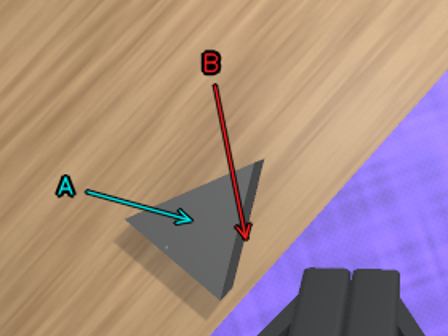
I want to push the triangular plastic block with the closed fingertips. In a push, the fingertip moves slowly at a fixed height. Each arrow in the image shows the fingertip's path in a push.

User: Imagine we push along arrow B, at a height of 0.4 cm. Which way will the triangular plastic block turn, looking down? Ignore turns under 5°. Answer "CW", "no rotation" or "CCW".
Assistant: CW
